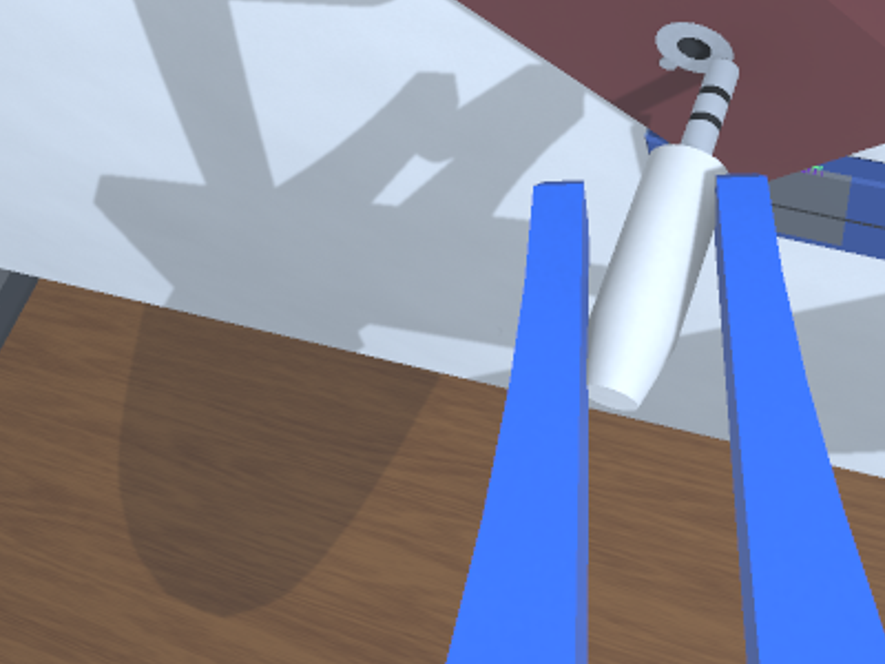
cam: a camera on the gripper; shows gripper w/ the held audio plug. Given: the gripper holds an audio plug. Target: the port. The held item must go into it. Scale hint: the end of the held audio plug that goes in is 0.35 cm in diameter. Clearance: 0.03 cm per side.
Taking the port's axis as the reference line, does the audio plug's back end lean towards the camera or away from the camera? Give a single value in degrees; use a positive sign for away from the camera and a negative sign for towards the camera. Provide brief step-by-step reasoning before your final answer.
If it were straight, the audio plug would be seen about 56° from end-on
It's seen about 54° from end-on
Its back end leans 56 - 54 = 2° towards the camera, so its tip points away from the camera
So: -2
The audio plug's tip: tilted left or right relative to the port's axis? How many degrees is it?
right, 1°
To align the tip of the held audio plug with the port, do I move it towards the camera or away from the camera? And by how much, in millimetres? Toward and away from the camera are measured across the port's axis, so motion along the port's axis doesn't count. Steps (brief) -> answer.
Tip at [725, 65], port at [694, 48]
Gap along the axis ≈ 1.3 mm
Pushed straight in, it lands at [728, 56]
Its miss has a component of 3.3 px towards the camera
Scale that way ≈ 5.21 px/mm
Offset = 3.3 / 5.21 = 0.6 mm
So: away, 0.6 mm
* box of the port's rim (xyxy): [677, 37, 711, 59]
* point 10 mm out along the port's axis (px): [669, 123]
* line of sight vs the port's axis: 56°
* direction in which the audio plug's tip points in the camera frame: [0.31, -0.87, 0.38]
